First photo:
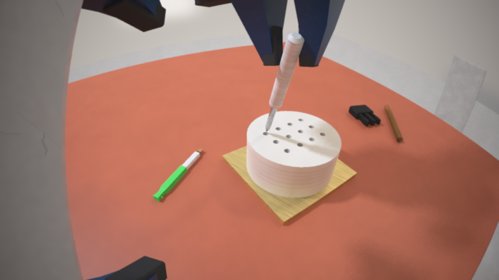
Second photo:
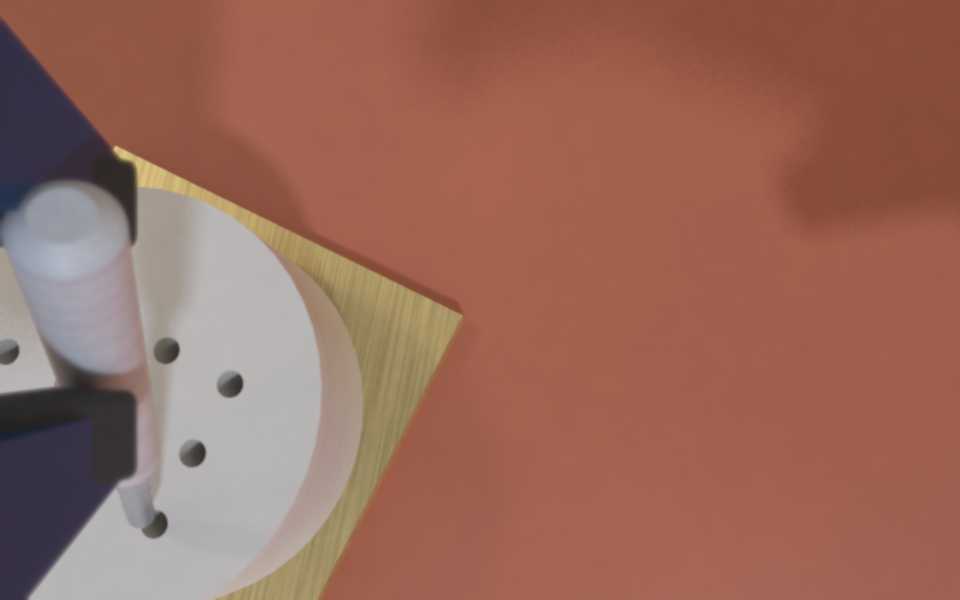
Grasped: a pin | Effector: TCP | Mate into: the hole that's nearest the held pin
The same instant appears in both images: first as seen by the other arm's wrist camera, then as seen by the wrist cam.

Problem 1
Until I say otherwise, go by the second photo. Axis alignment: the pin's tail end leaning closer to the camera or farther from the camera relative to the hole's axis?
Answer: Closer
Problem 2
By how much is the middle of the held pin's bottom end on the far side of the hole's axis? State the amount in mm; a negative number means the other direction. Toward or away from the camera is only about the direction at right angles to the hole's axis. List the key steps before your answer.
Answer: The second photo: tip at [143, 524], hole at [154, 524]
The first photo: tip at [266, 131], hole at [265, 133]
Let g be the gap along the axis, d the offset away from the second photo's camera, and s the offset downward in the second photo
s ≈ -0.3 mm
In the second photo it looks 1.8 mm out along the axis: 0.43 g + 0.91 d = 1.8
In the first photo it looks 2.0 mm out along the axis: 0.82 g + 0.55 d + 0.15 s = 2.0
Solving: g = 1.7 mm, d = 1.2 mm
Final answer: 1.2
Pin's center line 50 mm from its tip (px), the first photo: [278, 95]
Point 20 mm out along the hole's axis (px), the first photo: [267, 113]
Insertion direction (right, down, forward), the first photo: [-0.02, 0.81, 0.59]
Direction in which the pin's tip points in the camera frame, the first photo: [-0.10, 0.46, 0.88]
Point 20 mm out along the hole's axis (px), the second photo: [96, 532]
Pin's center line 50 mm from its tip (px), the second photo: [119, 433]
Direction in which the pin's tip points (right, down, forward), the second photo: [-0.27, 0.45, 0.85]
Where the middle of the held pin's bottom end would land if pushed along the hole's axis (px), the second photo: [147, 523]
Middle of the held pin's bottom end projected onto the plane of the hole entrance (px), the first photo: [266, 132]
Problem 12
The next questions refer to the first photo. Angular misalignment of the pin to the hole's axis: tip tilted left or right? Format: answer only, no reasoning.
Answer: Left
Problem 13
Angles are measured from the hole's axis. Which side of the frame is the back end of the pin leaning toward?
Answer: Right
